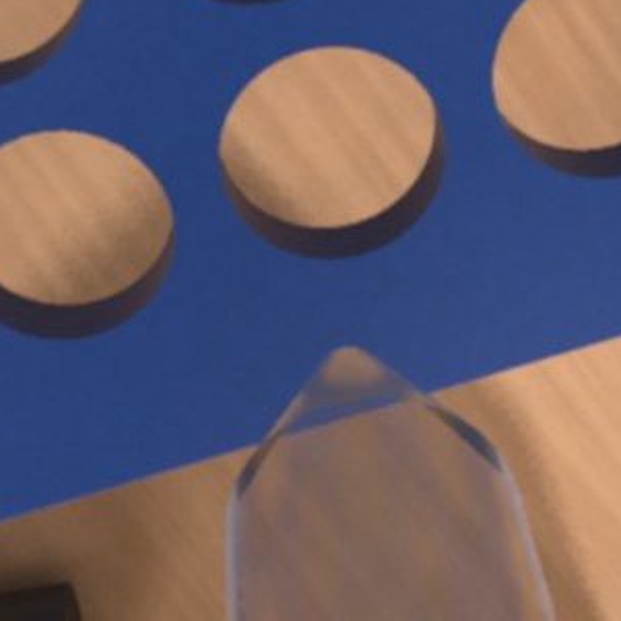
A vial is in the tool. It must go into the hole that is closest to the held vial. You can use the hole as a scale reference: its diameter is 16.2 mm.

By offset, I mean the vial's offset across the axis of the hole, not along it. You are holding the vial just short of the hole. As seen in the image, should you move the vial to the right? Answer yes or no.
Yes
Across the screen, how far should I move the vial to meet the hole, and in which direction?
1.9 mm to the right
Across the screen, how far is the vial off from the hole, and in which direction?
1.9 mm to the left
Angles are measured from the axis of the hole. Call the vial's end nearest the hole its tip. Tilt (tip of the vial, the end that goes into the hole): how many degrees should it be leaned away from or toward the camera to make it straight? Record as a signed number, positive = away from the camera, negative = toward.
2.4°
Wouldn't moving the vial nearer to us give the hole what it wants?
Yes
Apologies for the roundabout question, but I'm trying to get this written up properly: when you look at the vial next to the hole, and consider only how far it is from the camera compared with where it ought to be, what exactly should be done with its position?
Move it closer to the camera
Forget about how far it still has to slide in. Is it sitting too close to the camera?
No
